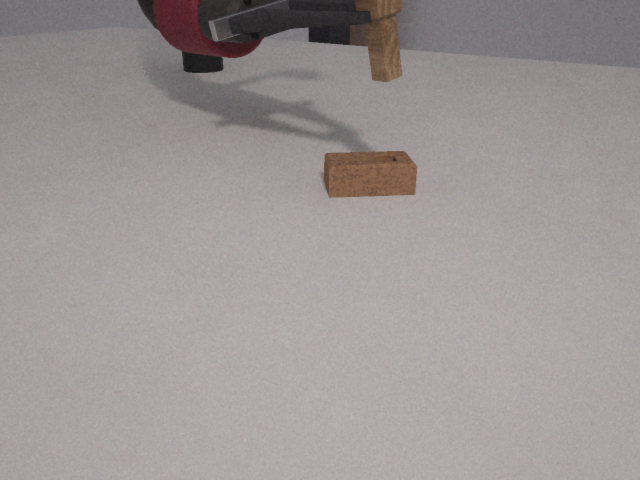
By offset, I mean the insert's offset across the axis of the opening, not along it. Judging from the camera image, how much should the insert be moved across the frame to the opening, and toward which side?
0.9 mm toward the right
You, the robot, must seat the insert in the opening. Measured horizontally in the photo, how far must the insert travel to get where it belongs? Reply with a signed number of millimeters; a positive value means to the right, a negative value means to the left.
+0.9 mm
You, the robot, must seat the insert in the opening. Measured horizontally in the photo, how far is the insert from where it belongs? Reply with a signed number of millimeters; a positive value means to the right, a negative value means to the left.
-0.9 mm
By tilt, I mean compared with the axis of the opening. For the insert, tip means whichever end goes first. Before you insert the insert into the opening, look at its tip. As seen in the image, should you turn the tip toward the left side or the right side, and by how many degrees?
The left side, 10 degrees
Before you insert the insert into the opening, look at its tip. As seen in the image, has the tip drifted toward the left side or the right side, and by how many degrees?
The right side, 10 degrees
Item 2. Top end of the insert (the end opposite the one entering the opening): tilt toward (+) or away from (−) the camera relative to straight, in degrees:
6°
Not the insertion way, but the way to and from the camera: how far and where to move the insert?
6.3 mm closer to the camera
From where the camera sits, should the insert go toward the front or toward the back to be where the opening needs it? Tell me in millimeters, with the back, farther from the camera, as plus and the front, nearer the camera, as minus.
-6.3 mm
